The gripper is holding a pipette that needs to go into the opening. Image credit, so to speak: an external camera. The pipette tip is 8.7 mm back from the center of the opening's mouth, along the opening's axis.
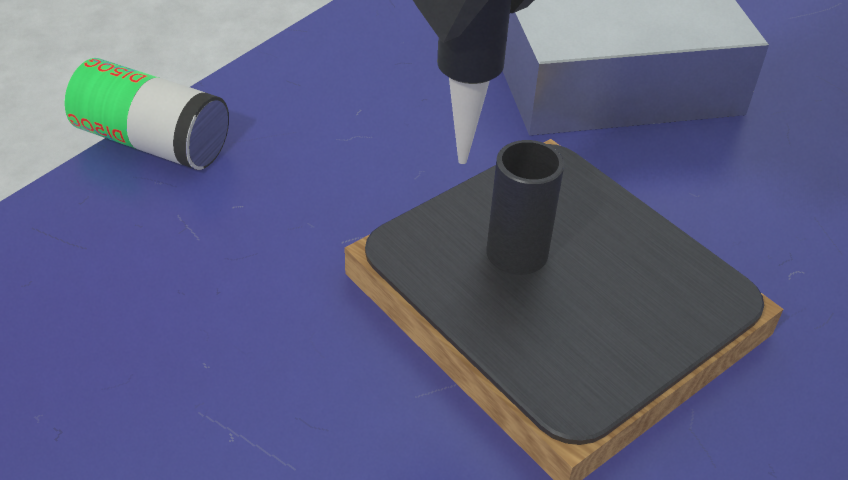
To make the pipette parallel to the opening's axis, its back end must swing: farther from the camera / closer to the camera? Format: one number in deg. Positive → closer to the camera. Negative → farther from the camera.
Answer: 0
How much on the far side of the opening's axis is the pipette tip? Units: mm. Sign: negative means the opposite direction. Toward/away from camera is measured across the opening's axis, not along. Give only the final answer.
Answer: -13.8
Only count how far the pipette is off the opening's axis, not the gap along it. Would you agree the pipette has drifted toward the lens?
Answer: Yes
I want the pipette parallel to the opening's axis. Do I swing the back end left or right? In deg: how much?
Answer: 0°
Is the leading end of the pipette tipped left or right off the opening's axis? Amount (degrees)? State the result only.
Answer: 0°
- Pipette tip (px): (462, 161)
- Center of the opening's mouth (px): (530, 160)
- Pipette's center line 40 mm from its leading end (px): (473, 31)
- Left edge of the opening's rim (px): (502, 157)
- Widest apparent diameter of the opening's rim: 57 px
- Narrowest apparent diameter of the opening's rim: 36 px
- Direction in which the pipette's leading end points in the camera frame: [-0.04, 0.71, 0.71]
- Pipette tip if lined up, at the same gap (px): (534, 136)
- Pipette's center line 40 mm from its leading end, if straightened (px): (473, 31)
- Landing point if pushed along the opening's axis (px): (460, 186)
